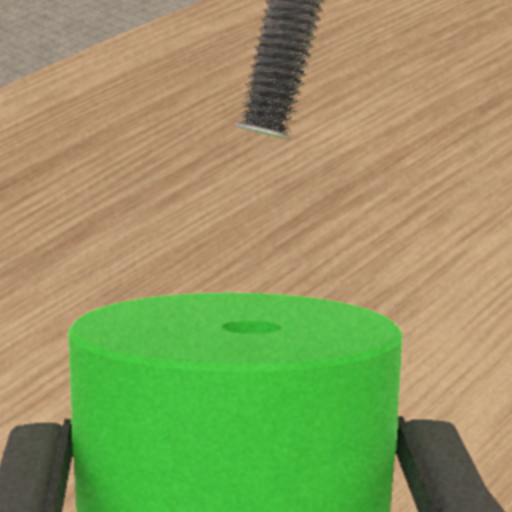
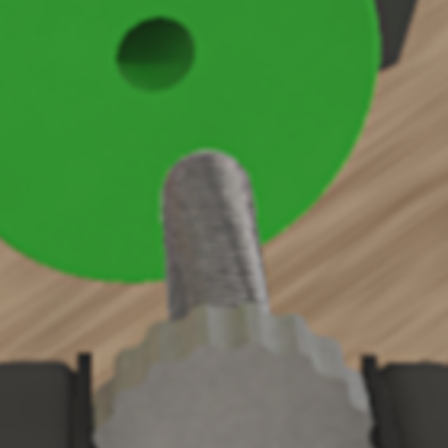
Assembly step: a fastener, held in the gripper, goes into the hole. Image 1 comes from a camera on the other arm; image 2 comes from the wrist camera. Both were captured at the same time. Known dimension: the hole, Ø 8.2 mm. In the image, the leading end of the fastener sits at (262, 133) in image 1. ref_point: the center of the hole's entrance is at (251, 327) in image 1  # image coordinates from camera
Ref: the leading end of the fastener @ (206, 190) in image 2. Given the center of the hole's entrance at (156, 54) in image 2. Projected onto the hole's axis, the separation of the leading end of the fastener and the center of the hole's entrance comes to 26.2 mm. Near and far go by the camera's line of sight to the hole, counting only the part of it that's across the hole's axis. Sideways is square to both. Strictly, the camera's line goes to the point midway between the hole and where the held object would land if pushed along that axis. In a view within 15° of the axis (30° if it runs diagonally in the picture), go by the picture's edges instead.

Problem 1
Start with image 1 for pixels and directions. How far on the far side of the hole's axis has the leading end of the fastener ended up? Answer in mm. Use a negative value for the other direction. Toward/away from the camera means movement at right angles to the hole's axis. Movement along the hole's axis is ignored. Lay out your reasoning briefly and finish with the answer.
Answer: Image 1: tip at (262, 133), hole at (251, 327)
Image 2: tip at (206, 190), hole at (156, 54)
Let g be the gap along the axis, d the offset away from image 1's camera, and s the offset to the right in image 1
s ≈ 1.3 mm
In image 1 it looks 26.0 mm out along the axis: 0.98 g + 0.22 d = 26.0
In image 2 it looks -2.5 mm across the axis (right is positive): -0.81 d - 0.59 s = -2.5
Solving: g = 26.1 mm, d = 2.1 mm
=> +2.1
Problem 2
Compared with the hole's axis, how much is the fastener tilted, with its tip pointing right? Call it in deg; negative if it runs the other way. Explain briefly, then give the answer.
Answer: Tip at (262, 133)
10 mm back along its center line: (280, 62)
If it were straight, that would be at (262, 59)
The difference has a component of 17.7 px right
At about 7.5 px/mm, that's 17.7 / 7.5 = 2.4 mm
Its back end leans asin(2.4 / 10) = 14° that way, so its tip points left
=> -14
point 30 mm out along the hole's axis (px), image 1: (252, 105)
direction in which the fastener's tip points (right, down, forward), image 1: [-0.23, 0.94, 0.26]
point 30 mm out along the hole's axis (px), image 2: (242, 193)
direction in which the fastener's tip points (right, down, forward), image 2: [-0.01, -0.44, 0.90]
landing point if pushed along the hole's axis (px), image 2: (135, 69)
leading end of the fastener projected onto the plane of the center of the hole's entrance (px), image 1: (260, 323)
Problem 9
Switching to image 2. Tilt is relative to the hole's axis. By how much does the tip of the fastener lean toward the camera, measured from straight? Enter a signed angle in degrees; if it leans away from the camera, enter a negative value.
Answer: -10°
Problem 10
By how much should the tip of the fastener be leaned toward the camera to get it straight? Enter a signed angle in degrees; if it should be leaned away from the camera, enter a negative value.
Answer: 10°
